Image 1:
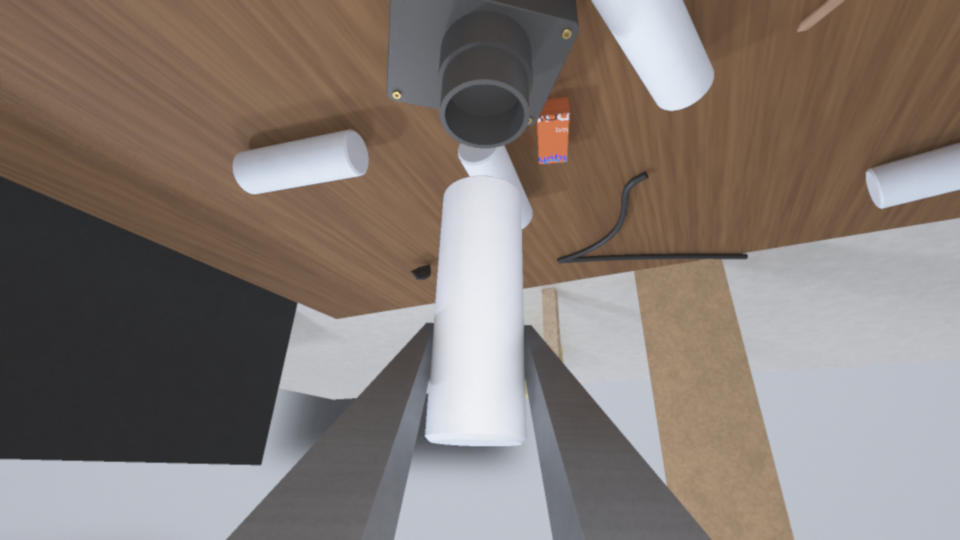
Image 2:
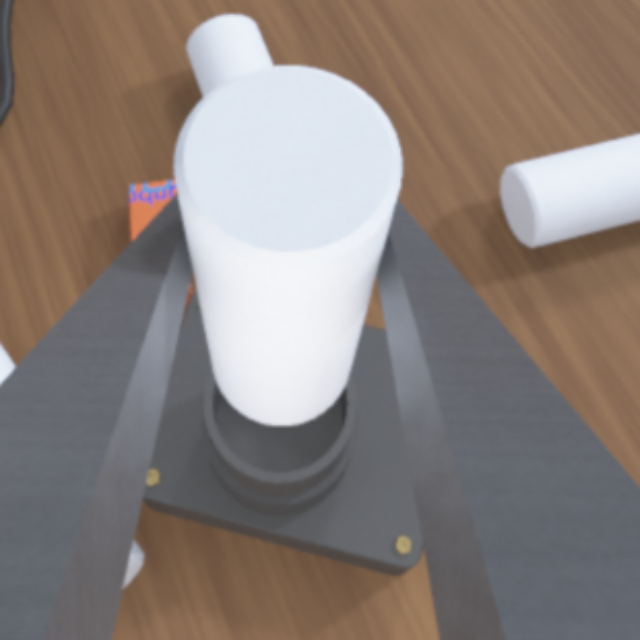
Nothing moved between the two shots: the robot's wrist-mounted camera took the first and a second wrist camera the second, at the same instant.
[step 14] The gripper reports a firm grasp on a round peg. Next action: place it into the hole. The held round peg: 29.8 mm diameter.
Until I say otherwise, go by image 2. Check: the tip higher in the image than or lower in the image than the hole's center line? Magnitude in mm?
lower, 1.5 mm
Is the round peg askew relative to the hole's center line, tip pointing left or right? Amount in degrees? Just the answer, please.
left, 0.2 degrees
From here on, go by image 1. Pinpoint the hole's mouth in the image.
(484, 117)
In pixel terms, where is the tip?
(482, 197)
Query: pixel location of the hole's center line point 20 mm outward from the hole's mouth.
(483, 153)
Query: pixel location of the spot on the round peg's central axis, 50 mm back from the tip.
(478, 320)
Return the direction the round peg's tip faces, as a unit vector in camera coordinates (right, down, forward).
[0.02, -0.90, 0.44]
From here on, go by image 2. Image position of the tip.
(281, 354)
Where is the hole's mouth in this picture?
(280, 399)
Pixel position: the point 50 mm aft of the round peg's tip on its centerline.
(284, 265)
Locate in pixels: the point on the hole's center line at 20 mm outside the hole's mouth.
(280, 378)
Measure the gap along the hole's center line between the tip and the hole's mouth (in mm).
43.5 mm
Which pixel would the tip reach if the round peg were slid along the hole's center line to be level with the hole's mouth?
(280, 405)
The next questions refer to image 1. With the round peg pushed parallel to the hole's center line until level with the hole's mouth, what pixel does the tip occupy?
(484, 114)
